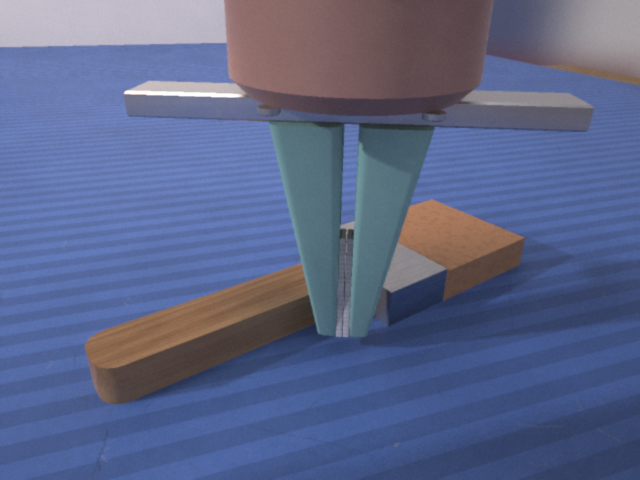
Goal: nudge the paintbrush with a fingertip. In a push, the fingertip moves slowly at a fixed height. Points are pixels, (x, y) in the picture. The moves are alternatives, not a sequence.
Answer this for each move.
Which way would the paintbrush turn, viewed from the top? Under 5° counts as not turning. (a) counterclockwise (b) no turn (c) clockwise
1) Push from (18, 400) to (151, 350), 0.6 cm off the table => b
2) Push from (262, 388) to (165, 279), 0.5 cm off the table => c
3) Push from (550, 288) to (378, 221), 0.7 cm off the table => a
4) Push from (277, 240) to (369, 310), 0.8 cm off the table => a
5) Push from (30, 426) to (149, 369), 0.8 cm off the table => b
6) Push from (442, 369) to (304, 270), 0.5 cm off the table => c
